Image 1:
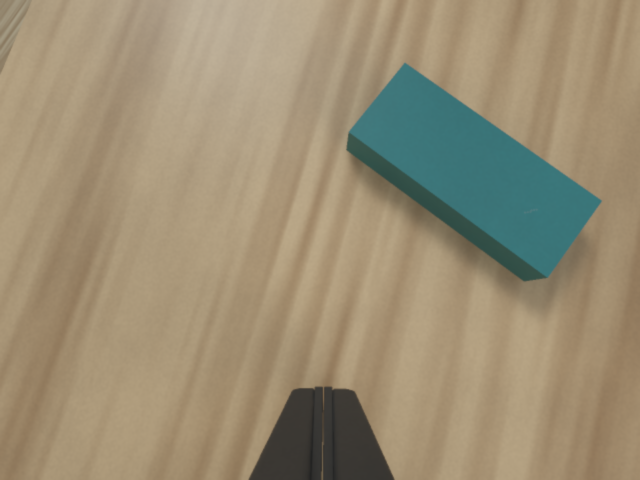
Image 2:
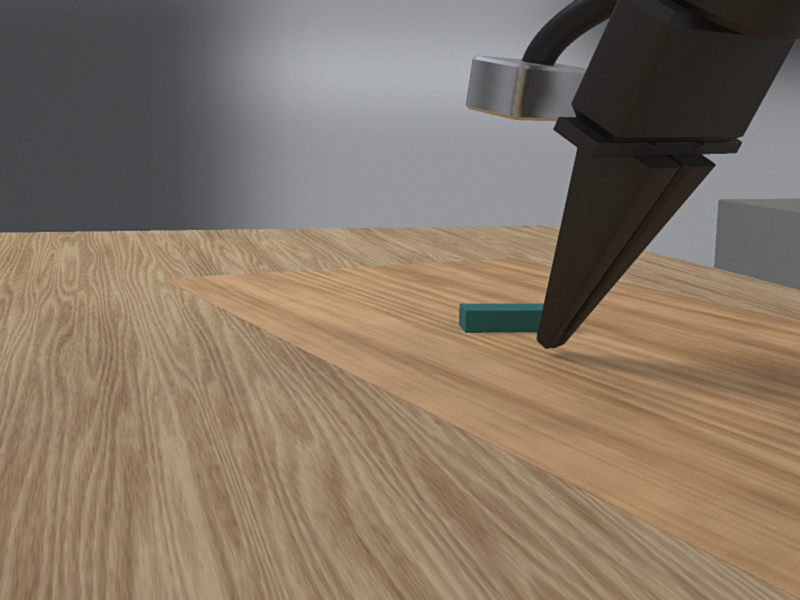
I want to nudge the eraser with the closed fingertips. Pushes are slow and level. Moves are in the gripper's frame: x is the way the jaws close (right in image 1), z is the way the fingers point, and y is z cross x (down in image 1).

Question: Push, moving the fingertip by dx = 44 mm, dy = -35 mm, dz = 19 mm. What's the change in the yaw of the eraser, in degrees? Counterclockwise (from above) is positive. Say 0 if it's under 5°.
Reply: 28
